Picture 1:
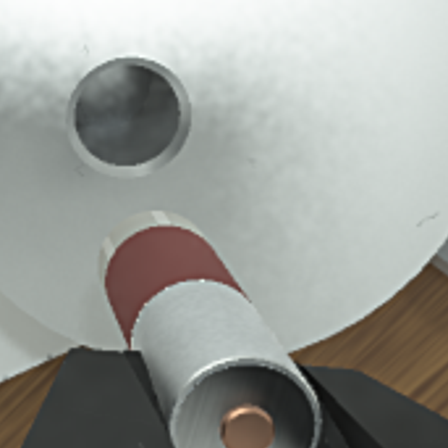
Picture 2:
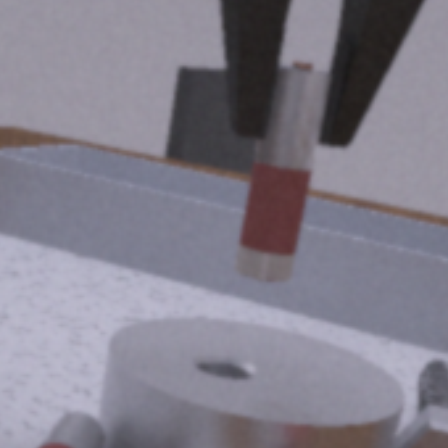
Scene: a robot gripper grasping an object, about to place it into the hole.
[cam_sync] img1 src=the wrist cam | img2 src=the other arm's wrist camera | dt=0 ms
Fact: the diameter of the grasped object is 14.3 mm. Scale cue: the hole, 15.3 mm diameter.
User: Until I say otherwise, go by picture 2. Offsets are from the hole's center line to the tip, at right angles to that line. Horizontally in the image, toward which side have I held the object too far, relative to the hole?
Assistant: The right.

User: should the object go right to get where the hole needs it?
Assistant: no

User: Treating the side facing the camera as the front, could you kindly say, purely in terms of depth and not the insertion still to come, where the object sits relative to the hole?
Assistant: In front of it

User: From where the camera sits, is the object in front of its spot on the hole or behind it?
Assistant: in front
